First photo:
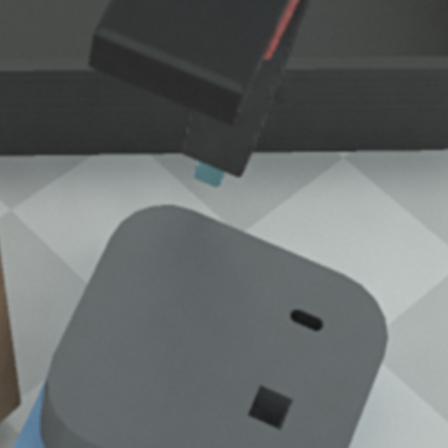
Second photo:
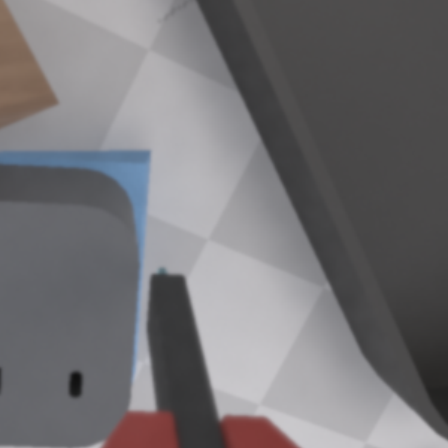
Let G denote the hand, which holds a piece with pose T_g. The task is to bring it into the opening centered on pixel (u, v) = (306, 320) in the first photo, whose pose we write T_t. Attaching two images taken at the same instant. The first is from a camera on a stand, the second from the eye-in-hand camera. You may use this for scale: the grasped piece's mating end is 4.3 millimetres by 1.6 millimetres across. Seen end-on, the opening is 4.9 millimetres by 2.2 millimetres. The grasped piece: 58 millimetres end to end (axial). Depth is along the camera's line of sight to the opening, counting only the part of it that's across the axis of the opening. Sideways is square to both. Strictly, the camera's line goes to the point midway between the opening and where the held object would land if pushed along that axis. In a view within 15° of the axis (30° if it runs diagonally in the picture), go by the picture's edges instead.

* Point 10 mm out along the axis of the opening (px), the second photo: (74, 417)
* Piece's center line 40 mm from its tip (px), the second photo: (186, 420)

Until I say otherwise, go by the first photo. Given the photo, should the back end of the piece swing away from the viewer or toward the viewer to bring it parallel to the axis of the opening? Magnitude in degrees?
0 deg
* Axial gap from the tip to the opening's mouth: 0.51 cm
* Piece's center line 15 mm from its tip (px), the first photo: (223, 131)
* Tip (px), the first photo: (207, 179)
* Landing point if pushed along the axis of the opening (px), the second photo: (159, 267)

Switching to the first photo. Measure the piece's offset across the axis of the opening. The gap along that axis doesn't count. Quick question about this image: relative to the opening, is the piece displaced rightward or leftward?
It's displaced leftward.

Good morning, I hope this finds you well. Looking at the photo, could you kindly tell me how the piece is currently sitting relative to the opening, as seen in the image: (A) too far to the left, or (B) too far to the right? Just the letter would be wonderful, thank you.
A
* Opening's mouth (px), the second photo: (75, 384)
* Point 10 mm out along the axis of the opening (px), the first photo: (321, 293)
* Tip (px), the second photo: (161, 279)
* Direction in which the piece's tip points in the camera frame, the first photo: [-0.01, 0.43, 0.90]
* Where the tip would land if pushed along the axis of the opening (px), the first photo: (202, 194)

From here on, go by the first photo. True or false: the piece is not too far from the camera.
False

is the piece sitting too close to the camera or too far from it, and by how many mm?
too far from the camera, 11.9 mm

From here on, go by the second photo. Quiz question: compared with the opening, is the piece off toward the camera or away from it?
Toward it

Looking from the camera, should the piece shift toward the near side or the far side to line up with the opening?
Far side
